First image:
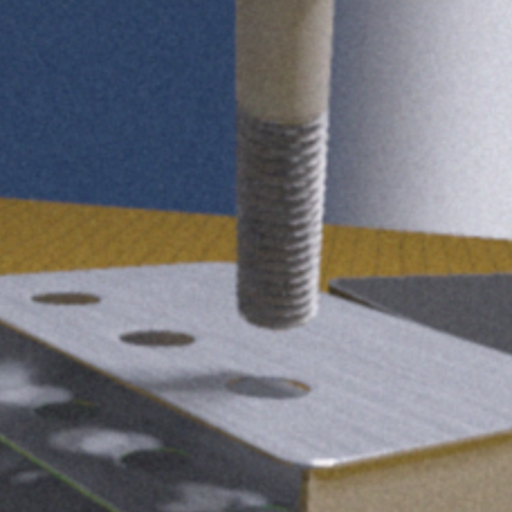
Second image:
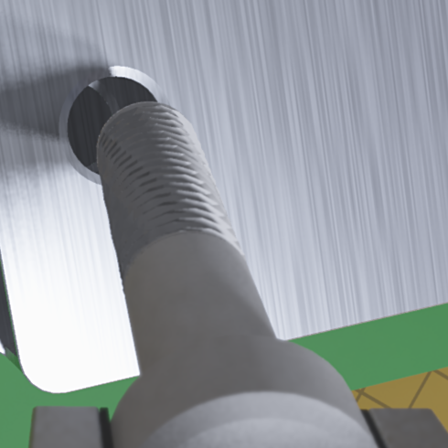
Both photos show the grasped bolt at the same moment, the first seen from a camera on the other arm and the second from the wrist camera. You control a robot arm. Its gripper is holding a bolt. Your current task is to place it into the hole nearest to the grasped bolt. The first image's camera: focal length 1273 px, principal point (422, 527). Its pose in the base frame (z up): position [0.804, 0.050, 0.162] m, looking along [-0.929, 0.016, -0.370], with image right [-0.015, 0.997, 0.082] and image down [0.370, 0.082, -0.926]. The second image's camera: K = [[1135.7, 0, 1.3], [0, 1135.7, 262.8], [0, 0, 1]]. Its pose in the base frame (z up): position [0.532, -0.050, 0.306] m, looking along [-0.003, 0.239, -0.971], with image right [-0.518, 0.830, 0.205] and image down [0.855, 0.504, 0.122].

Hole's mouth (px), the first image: (268, 384)
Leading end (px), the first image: (276, 308)
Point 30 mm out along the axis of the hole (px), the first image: (273, 265)
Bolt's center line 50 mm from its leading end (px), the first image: (281, 120)
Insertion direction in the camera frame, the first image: [-0.08, 0.93, 0.37]
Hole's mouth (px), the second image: (116, 127)
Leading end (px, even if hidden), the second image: (145, 146)
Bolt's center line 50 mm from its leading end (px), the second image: (182, 271)
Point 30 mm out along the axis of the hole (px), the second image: (165, 127)
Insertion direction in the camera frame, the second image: [-0.21, -0.12, 0.97]
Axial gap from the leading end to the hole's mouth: 20.1 mm
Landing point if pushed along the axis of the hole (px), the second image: (114, 144)
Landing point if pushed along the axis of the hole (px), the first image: (273, 388)

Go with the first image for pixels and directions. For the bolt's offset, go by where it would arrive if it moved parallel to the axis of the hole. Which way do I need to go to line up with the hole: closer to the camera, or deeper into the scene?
Deeper into the scene.

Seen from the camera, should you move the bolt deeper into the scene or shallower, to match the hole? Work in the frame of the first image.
Deeper

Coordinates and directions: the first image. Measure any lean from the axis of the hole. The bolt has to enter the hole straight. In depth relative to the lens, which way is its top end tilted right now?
Toward the lens

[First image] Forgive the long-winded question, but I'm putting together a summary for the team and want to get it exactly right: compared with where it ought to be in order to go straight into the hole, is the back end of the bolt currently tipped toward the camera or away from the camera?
Toward

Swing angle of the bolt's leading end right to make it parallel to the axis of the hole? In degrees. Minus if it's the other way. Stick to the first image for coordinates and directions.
-1
